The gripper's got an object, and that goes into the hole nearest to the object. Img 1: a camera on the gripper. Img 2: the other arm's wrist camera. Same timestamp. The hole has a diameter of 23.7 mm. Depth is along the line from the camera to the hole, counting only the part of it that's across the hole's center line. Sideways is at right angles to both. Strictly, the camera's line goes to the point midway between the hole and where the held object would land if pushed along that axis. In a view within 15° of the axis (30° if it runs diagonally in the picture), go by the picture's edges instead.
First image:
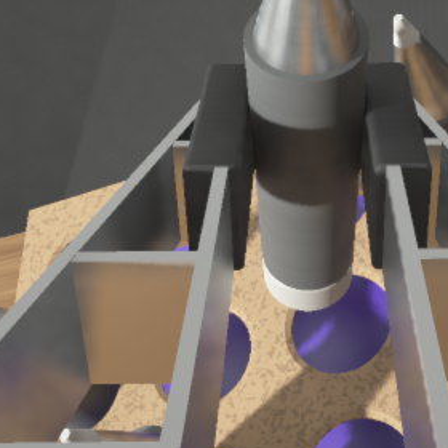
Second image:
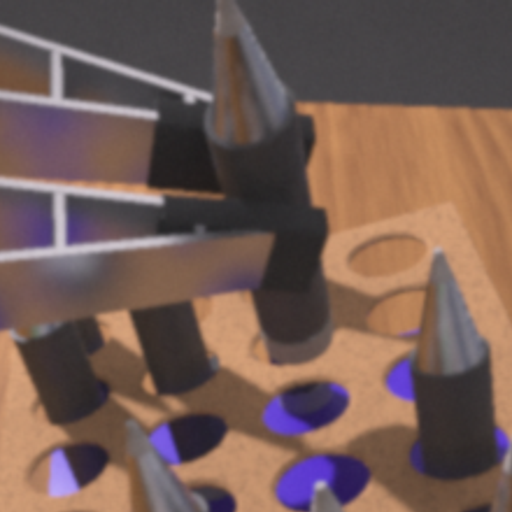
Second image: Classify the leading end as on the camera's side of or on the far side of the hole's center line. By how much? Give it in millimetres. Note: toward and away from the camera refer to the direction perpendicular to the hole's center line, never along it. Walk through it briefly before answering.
The second image: leading end at (299, 337), hole at (306, 404)
The first image: leading end at (308, 272), hole at (339, 319)
Let g be the gap along the axis, d the offset away from the second image's camera, and s the offset to the right in the second image
s ≈ 1.9 mm
In the second image it looks 16.2 mm out along the axis: 0.83 g + 0.55 d = 16.2
In the first image it looks 1.1 mm across the axis (right is positive): -0.87 d + 0.48 s = 1.1
Solving: g = 19.7 mm, d = -0.2 mm
Answer: 0.2 mm to the camera's side
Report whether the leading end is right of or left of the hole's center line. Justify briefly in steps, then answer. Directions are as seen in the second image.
Leading end at (299, 337), hole at (306, 404)
Gap along the axis ≈ 19.6 mm
Pushed straight in, it lands at (313, 402)
Its miss has a component of 7.4 px right
Scale that way ≈ 3.79 px/mm
Offset = 7.4 / 3.79 = 2.0 mm
Answer: right
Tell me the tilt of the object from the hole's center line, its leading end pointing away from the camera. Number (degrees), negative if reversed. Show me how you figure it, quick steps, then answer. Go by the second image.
If it were straight, the object would be seen about 60° from end-on
It's seen about 39° from end-on
Its rear end leans 60 - 39 = 21° towards the camera, so its leading end points away from the camera
Answer: +21
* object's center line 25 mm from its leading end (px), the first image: (307, 204)
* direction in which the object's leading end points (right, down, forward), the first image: [0.00, 0.65, 0.76]
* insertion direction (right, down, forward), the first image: [0.35, 0.59, 0.73]
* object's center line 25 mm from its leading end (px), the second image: (283, 268)
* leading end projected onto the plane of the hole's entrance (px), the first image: (339, 311)
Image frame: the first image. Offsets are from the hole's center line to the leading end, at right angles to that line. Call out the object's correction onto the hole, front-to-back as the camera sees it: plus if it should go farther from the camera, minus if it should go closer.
-1.6 mm
